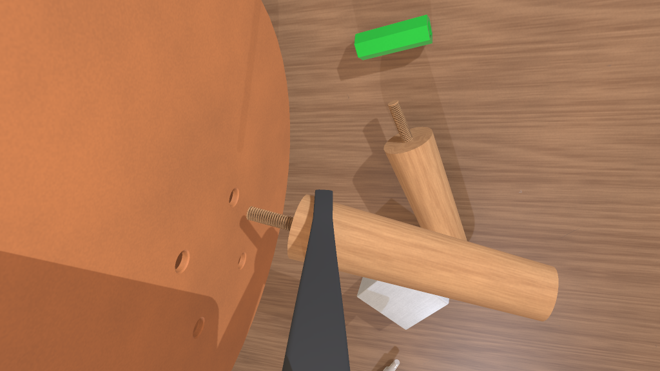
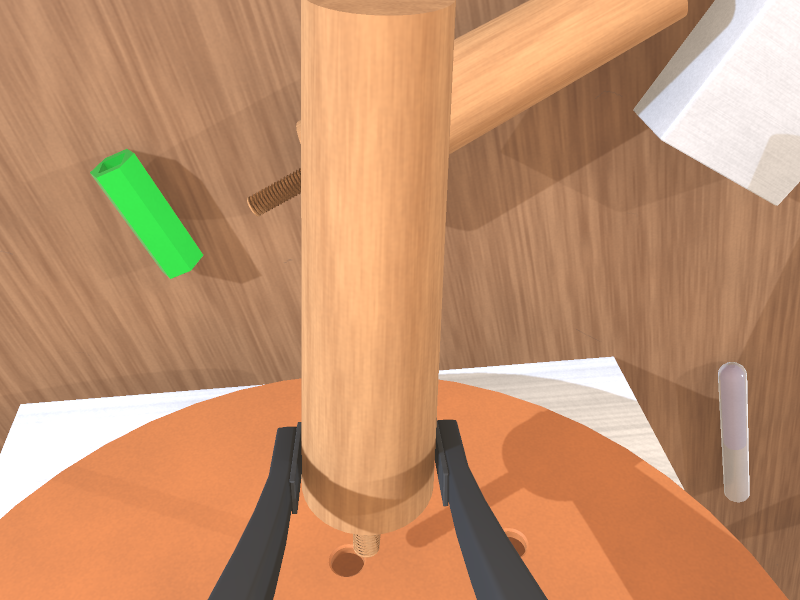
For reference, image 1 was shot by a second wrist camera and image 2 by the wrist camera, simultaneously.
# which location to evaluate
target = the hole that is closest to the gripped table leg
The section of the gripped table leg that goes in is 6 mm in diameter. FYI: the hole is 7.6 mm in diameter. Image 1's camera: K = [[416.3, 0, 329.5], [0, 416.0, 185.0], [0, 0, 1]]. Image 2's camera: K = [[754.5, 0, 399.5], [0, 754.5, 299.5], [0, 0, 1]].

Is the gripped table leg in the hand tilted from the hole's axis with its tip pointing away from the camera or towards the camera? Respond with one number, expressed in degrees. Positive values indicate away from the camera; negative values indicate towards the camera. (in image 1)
-2

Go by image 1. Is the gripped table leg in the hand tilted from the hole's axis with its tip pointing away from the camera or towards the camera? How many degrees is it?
Towards, 2°

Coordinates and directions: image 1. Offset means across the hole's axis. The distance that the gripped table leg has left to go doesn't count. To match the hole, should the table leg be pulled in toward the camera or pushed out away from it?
Pulled in

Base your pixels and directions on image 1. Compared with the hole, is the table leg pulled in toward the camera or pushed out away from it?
Pushed out

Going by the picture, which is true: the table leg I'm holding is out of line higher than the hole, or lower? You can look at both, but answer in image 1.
lower

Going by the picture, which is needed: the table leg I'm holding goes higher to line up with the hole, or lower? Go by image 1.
higher

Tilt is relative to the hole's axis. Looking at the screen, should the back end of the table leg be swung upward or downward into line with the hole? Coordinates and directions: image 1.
upward
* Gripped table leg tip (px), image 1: [249, 212]
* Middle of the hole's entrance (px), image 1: [234, 197]
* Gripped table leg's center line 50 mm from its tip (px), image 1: [367, 244]
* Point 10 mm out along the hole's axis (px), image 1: [256, 202]
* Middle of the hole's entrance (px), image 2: [347, 560]
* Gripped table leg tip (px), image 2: [366, 546]
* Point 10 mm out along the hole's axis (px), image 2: [345, 532]
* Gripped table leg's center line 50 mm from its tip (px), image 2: [370, 376]
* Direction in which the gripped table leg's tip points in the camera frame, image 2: [-0.04, 0.81, 0.59]
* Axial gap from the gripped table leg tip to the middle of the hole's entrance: 7.5 mm
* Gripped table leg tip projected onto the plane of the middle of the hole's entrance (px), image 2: [367, 567]
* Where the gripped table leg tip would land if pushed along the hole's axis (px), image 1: [232, 208]

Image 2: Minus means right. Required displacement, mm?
4.3 mm
